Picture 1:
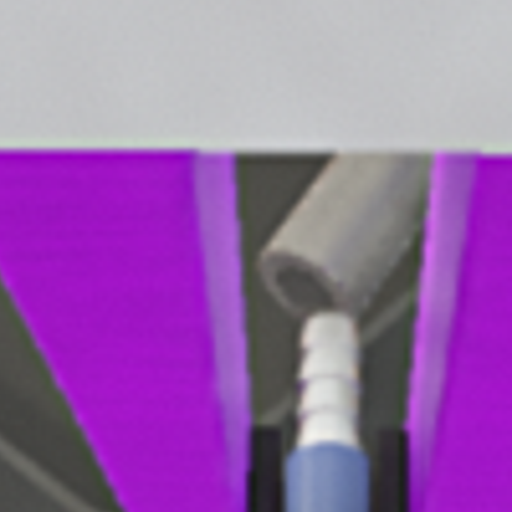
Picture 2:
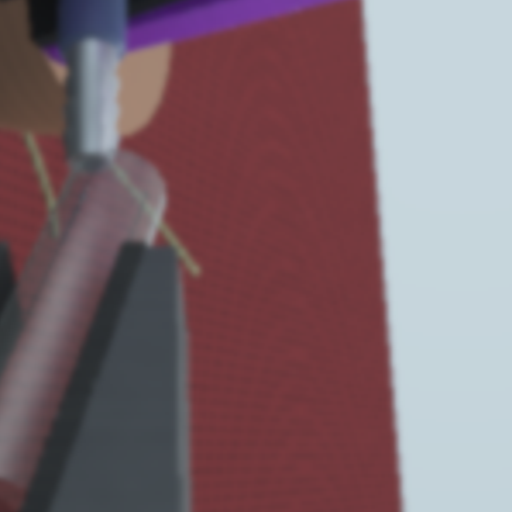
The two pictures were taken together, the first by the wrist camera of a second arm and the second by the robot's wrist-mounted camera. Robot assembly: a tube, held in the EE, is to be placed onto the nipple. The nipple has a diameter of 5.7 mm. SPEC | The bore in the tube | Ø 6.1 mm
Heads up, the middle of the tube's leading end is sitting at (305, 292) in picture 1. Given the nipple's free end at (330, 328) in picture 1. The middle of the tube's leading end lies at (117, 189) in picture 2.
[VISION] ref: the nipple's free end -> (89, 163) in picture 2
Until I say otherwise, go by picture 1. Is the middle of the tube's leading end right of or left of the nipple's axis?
left
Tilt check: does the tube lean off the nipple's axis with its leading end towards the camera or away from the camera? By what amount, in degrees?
towards, 1°
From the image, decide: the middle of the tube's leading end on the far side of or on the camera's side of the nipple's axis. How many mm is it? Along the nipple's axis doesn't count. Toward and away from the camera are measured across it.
camera's side, 2.0 mm
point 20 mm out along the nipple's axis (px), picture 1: (333, 146)
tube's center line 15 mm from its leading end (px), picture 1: (390, 175)
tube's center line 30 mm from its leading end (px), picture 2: (35, 389)
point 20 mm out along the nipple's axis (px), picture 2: (86, 349)
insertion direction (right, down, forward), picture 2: [-0.14, -0.82, 0.56]
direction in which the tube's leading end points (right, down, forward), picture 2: [0.00, -0.45, 0.89]
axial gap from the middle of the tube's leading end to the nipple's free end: 2.4 mm
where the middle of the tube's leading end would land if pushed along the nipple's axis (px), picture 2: (117, 169)
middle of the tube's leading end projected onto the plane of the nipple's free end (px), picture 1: (305, 315)
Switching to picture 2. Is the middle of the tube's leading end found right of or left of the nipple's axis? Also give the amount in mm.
right, 2.7 mm
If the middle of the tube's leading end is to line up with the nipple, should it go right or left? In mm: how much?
left, 2.7 mm
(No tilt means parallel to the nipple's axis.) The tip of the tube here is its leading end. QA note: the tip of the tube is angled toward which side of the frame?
Right
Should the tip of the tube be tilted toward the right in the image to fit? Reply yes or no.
no
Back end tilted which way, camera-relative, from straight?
Toward the camera.
